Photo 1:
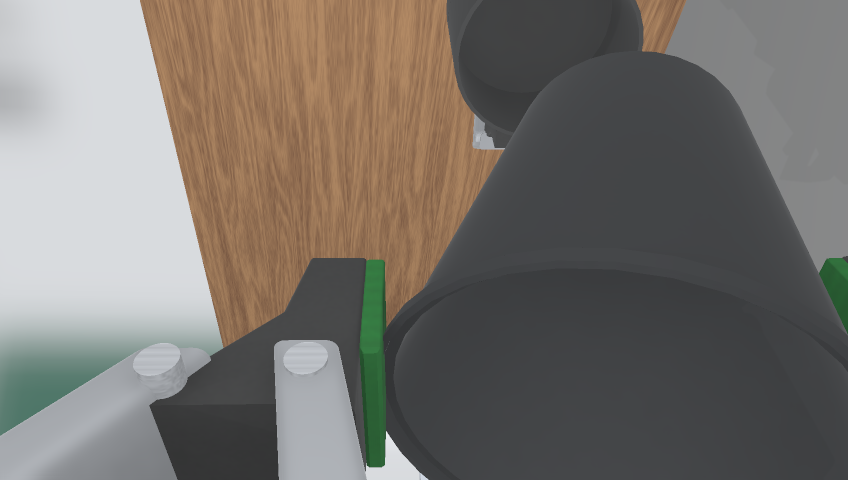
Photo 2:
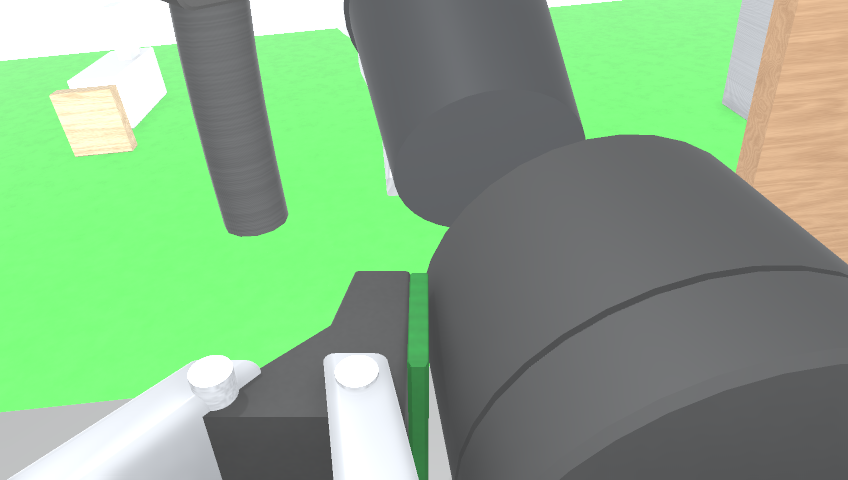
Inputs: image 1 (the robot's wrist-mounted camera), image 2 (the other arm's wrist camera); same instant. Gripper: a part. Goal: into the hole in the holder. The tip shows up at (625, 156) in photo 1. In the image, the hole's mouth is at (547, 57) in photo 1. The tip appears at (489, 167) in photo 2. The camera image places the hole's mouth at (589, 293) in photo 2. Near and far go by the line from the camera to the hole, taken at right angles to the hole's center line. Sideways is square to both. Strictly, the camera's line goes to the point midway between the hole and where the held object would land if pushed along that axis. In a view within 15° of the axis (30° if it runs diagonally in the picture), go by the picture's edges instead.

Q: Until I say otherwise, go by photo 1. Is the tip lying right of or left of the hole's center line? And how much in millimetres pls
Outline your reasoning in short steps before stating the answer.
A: Tip at (625, 156), hole at (547, 57)
Gap along the axis ≈ 54.9 mm
Pushed straight in, it lands at (570, 48)
Its miss has a component of 24.1 px right
Scale that way ≈ 3.74 px/mm
Offset = 24.1 / 3.74 = 6.4 mm
Answer: right, 6.4 mm
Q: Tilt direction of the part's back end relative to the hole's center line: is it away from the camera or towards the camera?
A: towards
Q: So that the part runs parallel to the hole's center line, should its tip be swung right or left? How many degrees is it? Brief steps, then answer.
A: Tip at (625, 156)
50 mm back along its center line: (611, 328)
If it were straight, that would be at (720, 342)
The difference has a component of 92.7 px left
At about 7.01 px/mm, that's 92.7 / 7.01 = 13.2 mm
Its back end leans asin(13.2 / 50) = 15° that way, so its tip points right
Answer: left, 15°
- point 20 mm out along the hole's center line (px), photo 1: (562, 90)
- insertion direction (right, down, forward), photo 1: [-0.03, -0.66, 0.75]
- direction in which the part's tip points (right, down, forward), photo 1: [0.29, -0.62, 0.73]
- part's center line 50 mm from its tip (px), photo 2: (455, 43)
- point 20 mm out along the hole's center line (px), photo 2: (549, 224)
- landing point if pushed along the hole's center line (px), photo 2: (567, 322)
